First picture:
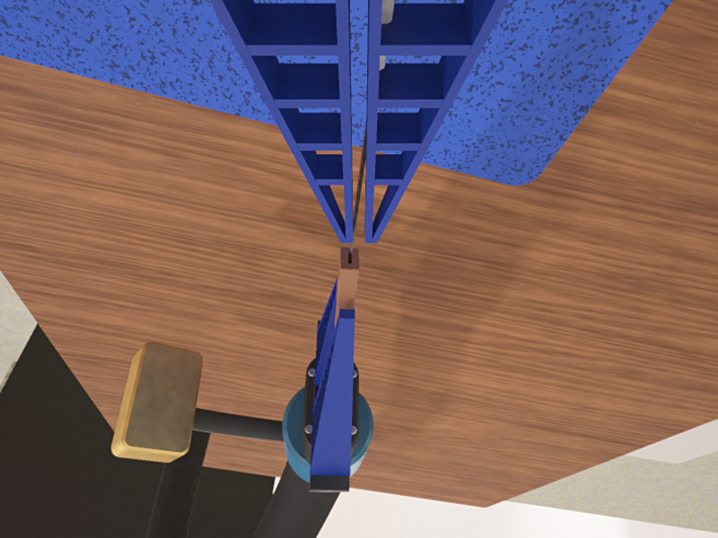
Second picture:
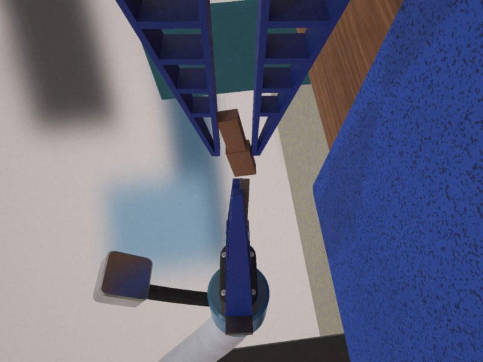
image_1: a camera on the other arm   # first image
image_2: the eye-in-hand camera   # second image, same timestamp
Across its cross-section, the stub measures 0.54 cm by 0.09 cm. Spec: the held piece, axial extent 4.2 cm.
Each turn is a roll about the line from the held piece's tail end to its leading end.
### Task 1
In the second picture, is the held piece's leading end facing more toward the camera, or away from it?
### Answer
Away

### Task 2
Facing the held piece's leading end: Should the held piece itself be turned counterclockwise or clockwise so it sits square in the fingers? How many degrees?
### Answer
0°
